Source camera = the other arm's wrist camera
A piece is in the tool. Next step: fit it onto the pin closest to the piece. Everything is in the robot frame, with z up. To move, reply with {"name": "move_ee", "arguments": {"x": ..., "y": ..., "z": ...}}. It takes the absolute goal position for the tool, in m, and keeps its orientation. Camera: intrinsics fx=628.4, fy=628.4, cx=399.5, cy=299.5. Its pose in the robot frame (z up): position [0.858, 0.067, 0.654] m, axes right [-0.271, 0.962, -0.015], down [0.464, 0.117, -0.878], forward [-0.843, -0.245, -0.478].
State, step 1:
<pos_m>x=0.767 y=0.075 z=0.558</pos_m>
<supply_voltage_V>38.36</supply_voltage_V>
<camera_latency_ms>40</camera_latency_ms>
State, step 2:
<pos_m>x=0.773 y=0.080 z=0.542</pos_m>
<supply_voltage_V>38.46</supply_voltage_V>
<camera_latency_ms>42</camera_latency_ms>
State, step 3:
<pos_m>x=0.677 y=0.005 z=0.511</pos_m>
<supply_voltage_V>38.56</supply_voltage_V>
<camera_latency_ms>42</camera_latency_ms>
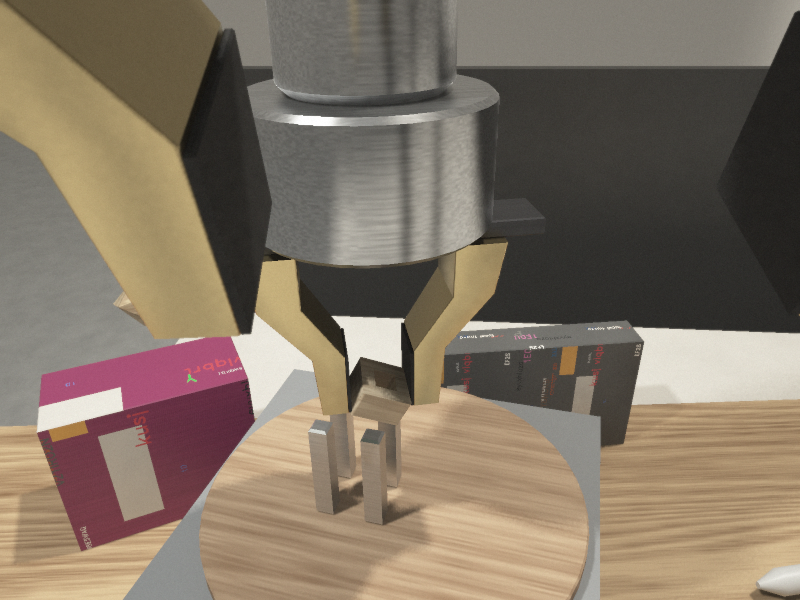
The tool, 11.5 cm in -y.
{"name": "move_ee", "arguments": {"x": 0.677, "y": -0.110, "z": 0.511}}

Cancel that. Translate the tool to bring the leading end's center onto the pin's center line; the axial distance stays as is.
{"name": "move_ee", "arguments": {"x": 0.678, "y": 0.005, "z": 0.511}}
